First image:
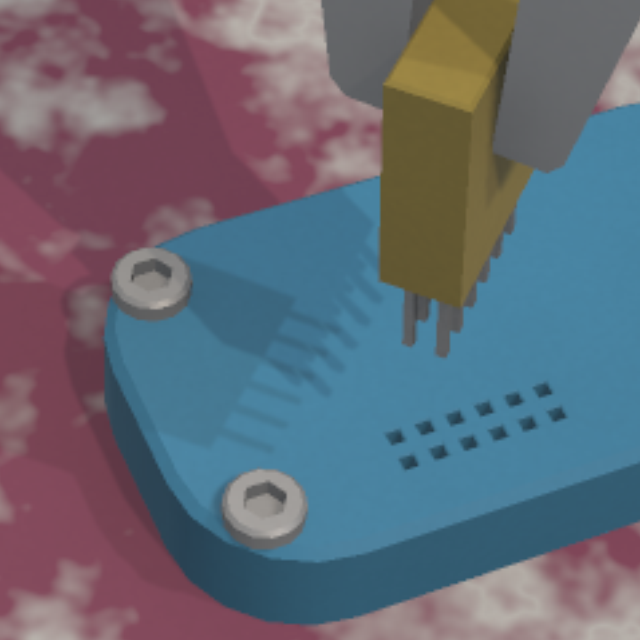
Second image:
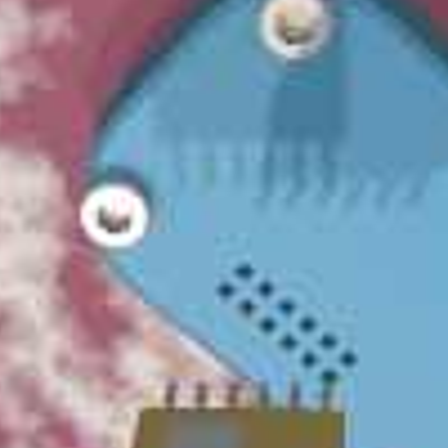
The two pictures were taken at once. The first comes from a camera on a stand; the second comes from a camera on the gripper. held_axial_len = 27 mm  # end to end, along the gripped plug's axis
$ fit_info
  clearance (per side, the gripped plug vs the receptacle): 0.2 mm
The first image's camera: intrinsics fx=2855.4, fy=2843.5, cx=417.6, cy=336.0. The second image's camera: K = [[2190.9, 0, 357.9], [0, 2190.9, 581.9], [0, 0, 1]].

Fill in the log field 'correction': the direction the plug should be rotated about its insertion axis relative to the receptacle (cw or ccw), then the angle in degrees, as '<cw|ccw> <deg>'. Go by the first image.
cw 43.1
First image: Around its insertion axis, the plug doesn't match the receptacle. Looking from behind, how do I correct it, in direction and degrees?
Clockwise by 43.1°
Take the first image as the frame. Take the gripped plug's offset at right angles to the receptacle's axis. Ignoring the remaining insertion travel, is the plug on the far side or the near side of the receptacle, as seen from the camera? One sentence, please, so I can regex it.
It is on the near side.
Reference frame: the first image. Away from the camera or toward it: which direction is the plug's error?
Toward the camera.
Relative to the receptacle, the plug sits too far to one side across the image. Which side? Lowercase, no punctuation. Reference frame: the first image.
left
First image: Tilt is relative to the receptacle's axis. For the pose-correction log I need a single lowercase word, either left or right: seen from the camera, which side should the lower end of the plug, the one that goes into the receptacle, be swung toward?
left
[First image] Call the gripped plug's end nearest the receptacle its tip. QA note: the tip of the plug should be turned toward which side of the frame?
Left
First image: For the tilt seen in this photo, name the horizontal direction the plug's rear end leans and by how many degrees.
Left, 2.8°
